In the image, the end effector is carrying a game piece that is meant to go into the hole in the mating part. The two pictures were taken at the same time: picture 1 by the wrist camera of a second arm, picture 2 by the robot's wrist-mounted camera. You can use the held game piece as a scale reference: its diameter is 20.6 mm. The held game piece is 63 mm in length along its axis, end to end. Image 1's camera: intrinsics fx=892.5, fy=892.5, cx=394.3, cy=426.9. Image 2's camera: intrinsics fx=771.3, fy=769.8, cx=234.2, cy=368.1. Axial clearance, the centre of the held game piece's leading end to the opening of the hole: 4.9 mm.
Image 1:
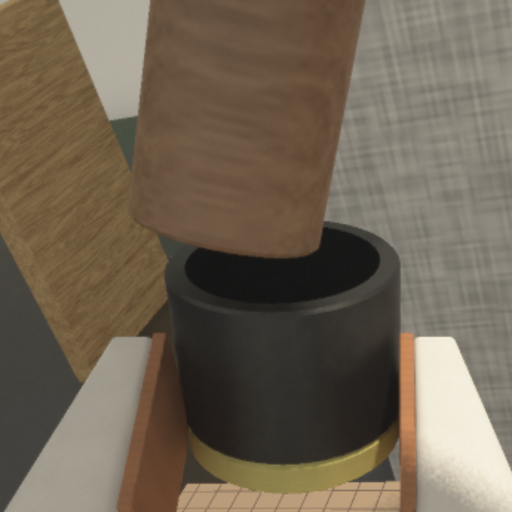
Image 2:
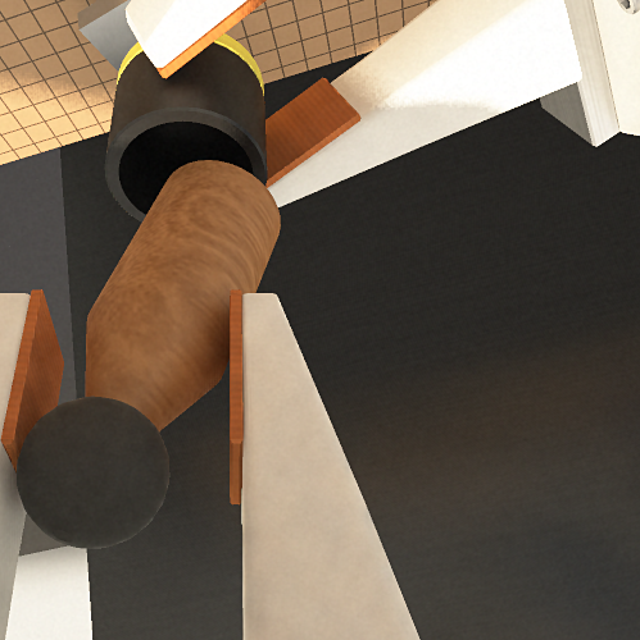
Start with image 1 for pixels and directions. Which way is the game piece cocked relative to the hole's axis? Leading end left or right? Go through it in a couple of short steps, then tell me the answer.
Leading end at (225, 231)
20 mm back along its center line: (254, 35)
If it were straight, that would be at (202, 33)
The difference has a component of 50.7 px right
At about 10.29 px/mm, that's 50.7 / 10.29 = 4.9 mm
Its tail end leans asin(4.9 / 20) = 14° that way, so its leading end points left
Final answer: Left

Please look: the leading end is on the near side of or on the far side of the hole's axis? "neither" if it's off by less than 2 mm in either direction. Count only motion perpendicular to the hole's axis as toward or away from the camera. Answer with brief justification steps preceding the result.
Image 1: leading end at (225, 231), hole at (283, 260)
Image 2: leading end at (221, 212), hole at (186, 178)
Let g be the gap along the axis, d the offset away from image 1's camera, and s the offset to the right in image 1
s ≈ -6.1 mm
In image 1 it looks 3.5 mm out along the axis: 0.92 g + 0.39 d + 0.01 s = 3.5
In image 2 it looks 6.1 mm across the axis (right is positive): -0.71 d - 0.71 s = 6.1
Solving: g = 4.9 mm, d = -2.5 mm
Final answer: Near side

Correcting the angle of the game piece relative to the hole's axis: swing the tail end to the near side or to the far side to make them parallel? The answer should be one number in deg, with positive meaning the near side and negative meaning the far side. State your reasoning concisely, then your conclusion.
If it were straight, the game piece would be seen about 69° from end-on
It's seen about 78° from end-on
Its tail end leans 78 - 69 = 9° to the far side, so its leading end points to the near side
Final answer: 9
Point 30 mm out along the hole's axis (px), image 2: (178, 316)
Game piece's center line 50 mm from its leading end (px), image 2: (105, 449)
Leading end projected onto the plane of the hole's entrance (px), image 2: (221, 192)
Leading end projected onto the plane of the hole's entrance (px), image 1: (229, 273)

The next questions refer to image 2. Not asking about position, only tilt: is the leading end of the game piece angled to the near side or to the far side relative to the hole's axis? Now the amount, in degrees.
Far side, 4°

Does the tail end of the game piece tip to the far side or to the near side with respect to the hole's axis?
Near side
